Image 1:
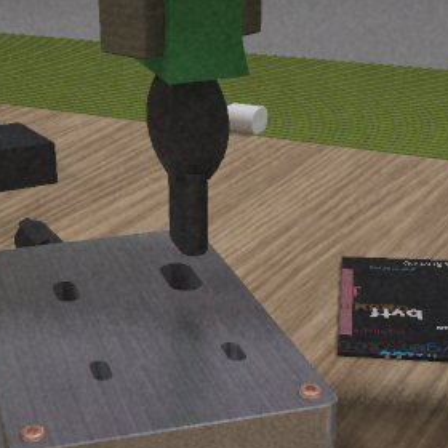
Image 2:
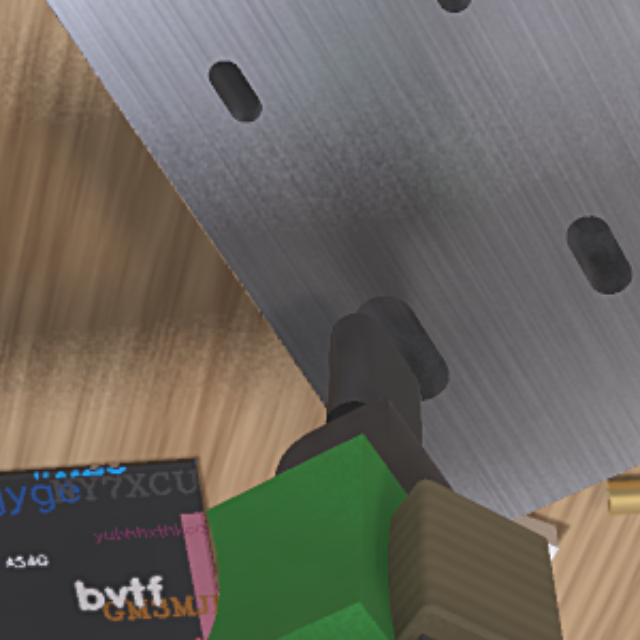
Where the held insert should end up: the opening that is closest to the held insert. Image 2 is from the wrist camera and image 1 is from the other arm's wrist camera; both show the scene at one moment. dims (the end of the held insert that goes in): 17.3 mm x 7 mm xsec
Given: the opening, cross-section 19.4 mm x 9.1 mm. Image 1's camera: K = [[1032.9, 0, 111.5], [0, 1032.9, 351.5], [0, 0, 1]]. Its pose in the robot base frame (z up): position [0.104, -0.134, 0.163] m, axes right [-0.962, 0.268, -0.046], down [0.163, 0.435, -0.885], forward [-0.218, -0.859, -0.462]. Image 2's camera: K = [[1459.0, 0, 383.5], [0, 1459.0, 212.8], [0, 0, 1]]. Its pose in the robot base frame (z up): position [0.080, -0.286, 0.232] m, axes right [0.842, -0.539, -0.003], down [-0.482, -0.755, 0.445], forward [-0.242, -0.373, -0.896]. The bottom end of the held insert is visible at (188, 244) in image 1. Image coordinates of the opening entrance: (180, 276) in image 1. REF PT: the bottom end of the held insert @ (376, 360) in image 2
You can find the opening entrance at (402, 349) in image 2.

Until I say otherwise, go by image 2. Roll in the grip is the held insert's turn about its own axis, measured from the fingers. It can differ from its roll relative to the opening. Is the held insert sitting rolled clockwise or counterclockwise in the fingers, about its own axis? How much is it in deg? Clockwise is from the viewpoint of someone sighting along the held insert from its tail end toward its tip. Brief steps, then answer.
Across its tip, its midline runs from (355, 370) to (397, 349)
Square in the fingers, that would run from (364, 377) to (389, 342)
So it's rolled about 28° clockwise
Answer: clockwise, 28°
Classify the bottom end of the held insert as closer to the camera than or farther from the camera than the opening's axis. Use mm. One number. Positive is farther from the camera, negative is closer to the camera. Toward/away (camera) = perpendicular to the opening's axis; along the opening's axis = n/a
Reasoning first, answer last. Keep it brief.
Image 2: tip at (376, 360), opening at (402, 349)
Image 1: tip at (188, 244), opening at (180, 276)
Let g be the gap along the axis, d the offset away from image 2's camera, and s the offset to the right in image 2
s ≈ -3.7 mm
In image 2 it looks 1.4 mm out along the axis: 0.53 g + 0.85 d + 0.01 s = 1.4
In image 1 it looks 8.4 mm out along the axis: 0.92 g + 0.39 d + 0.1 s = 8.4
Solving: g = 12.0 mm, d = -5.8 mm
Answer: -5.8
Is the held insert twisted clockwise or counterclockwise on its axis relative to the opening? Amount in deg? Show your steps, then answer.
Across its tip, its midline runs from (355, 370) to (397, 349)
Matched to the opening, that would run from (355, 369) to (397, 349)
So it's rolled about 1° counterclockwise
Answer: counterclockwise, 1°
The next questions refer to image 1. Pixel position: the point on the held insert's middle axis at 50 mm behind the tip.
(185, 51)
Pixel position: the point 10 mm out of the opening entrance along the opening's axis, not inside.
(180, 242)
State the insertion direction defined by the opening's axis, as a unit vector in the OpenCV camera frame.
[0.05, 0.89, 0.46]
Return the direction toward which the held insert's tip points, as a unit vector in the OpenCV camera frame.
[0.05, 0.89, 0.46]
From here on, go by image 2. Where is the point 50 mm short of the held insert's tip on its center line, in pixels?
(374, 610)
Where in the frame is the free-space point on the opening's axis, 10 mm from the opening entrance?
(402, 387)
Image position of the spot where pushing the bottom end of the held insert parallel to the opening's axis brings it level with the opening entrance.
(377, 316)
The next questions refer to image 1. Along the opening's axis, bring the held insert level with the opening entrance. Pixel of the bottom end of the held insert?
(188, 285)
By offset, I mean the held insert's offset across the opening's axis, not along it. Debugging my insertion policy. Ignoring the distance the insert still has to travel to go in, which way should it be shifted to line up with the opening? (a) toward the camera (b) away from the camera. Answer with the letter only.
b
